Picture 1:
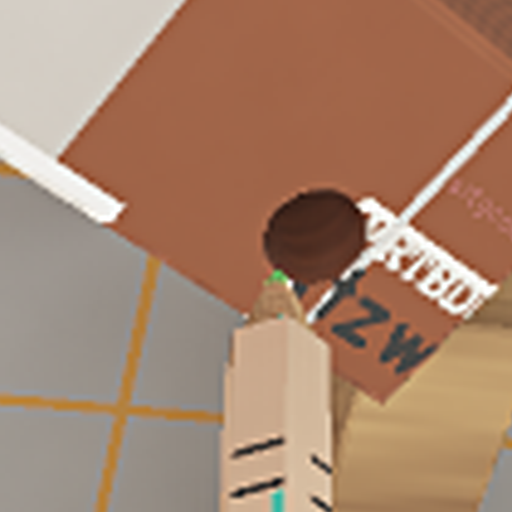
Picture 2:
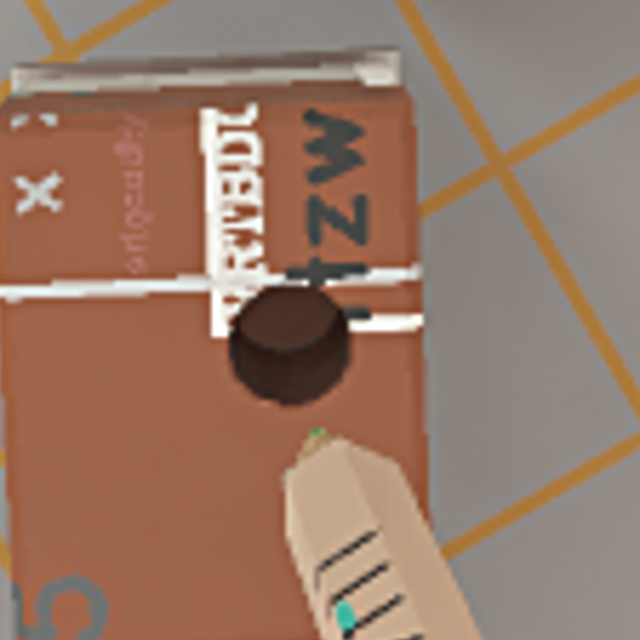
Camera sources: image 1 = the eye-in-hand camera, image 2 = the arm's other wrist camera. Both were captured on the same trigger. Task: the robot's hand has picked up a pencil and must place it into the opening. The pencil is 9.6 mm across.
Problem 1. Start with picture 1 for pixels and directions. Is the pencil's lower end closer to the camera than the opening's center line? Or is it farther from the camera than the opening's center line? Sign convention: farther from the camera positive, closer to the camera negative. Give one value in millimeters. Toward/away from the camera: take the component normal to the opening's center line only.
-4
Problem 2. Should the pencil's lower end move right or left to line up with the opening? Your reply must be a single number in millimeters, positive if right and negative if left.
+4
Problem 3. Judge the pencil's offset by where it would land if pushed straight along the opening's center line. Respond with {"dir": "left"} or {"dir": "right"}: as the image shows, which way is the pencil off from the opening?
{"dir": "left"}
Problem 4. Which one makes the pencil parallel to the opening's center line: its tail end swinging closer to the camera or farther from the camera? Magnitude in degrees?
4° farther
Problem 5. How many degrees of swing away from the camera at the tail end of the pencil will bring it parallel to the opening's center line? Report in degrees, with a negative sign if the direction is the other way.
+4
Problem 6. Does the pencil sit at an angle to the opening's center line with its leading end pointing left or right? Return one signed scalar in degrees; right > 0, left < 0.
+10
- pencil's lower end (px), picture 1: (278, 274)
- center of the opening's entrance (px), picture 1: (316, 240)
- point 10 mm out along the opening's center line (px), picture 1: (337, 302)
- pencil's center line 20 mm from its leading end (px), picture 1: (276, 409)
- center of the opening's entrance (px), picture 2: (290, 345)
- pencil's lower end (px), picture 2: (315, 435)
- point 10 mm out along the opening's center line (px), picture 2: (293, 368)
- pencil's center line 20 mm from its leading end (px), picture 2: (356, 535)
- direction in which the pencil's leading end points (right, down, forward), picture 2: [-0.14, -0.25, 0.96]
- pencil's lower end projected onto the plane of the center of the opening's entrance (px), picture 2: (311, 412)
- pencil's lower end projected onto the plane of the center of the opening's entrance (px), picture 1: (262, 221)
